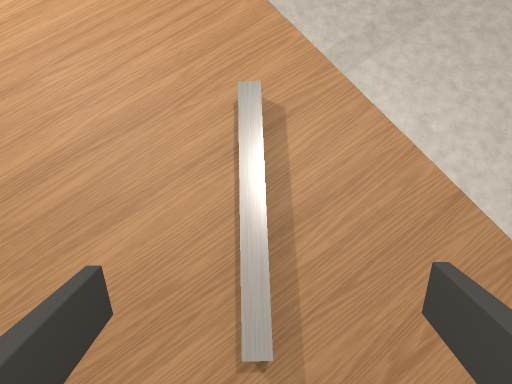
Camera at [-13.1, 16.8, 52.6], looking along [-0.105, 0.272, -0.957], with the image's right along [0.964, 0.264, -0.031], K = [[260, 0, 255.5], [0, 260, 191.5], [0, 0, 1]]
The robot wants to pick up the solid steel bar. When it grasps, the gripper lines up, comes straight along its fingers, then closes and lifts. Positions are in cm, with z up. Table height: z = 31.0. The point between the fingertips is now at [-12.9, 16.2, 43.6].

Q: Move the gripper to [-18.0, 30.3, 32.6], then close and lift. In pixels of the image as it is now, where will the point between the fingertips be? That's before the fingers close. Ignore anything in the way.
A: [249, 103]

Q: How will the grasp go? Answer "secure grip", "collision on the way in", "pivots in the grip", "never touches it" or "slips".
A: pivots in the grip
